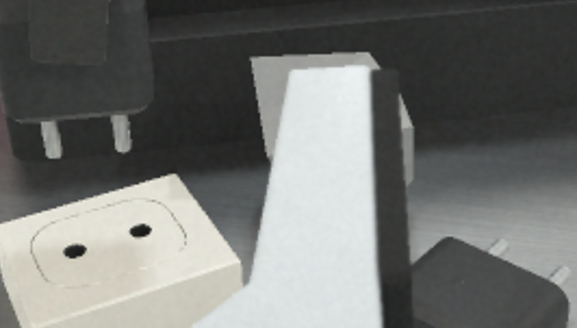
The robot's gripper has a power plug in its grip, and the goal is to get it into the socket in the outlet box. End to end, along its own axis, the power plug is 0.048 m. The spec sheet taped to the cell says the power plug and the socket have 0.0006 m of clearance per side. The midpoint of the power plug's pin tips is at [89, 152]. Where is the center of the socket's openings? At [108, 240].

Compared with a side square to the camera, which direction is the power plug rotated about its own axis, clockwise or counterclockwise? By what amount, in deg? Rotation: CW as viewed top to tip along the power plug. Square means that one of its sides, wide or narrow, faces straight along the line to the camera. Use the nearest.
7 degrees clockwise
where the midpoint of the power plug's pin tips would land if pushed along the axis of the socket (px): [99, 218]
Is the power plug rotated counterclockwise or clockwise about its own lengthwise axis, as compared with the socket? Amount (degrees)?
20 degrees clockwise
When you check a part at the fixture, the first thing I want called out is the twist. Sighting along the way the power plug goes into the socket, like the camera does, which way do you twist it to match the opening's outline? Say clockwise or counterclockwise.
counterclockwise
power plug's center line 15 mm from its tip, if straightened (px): [82, 105]
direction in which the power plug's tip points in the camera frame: [0.04, 0.87, 0.49]
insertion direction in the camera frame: [0.04, 0.87, 0.49]
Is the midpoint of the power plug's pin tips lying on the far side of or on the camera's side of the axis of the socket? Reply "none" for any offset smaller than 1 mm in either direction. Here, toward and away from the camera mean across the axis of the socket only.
far side
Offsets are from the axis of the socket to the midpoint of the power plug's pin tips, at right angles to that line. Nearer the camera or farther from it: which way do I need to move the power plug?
Nearer the camera.
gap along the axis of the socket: 23 mm
